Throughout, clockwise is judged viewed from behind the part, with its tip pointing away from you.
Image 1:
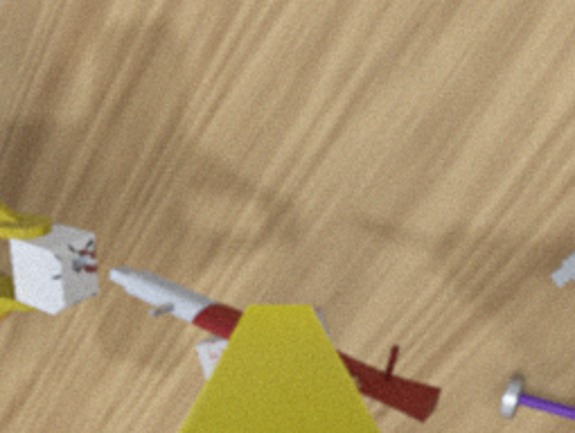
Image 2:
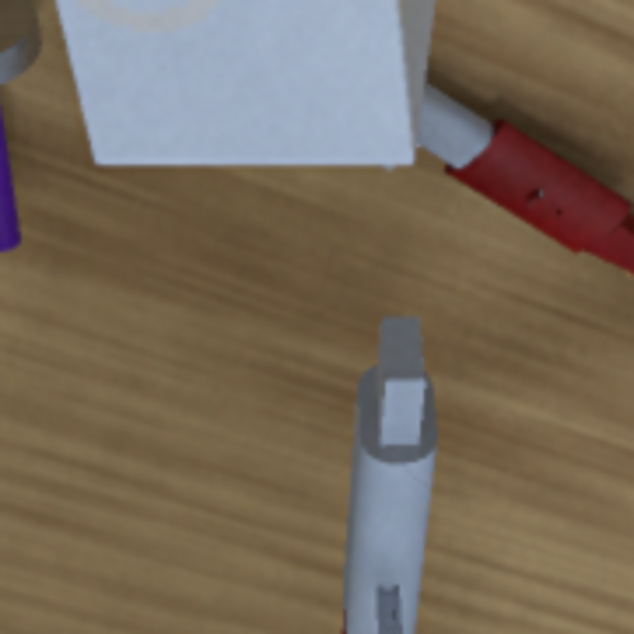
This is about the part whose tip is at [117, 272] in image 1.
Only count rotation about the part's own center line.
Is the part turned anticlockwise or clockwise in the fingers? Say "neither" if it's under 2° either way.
clockwise
